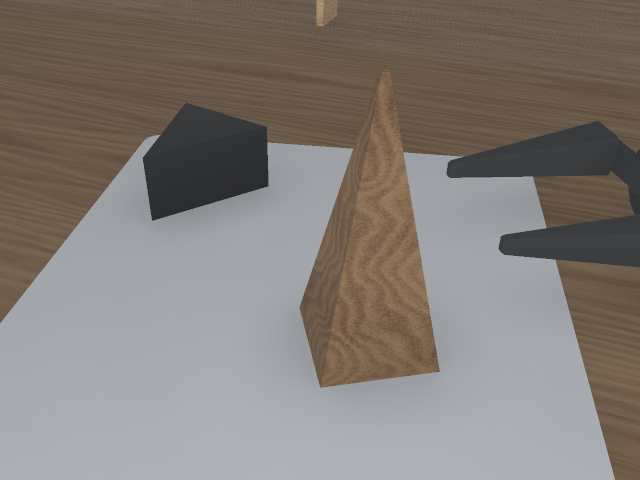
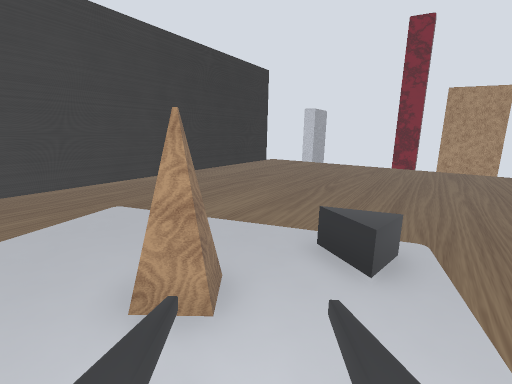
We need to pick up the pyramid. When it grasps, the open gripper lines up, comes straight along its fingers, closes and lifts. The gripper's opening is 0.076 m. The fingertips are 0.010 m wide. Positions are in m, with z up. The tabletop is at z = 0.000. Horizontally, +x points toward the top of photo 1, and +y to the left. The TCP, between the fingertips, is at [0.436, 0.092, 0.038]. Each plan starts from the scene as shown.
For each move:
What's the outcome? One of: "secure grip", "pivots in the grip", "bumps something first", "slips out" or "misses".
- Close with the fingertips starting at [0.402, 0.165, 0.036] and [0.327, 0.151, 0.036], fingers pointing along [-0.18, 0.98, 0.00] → secure grip
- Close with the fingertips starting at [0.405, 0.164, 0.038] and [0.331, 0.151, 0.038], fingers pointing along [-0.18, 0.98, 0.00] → secure grip
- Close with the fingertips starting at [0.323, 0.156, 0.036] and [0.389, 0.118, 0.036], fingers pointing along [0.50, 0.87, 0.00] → slips out
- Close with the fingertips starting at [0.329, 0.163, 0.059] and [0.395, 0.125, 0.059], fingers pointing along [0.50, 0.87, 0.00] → slips out
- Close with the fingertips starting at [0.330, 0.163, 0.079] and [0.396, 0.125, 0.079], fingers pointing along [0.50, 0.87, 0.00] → slips out
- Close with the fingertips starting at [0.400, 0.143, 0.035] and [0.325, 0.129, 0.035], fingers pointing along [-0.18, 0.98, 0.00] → secure grip
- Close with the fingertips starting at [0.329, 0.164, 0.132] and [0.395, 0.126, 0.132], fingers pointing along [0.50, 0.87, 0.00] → misses
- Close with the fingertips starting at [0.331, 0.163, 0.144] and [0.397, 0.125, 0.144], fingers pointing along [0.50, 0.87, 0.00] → misses
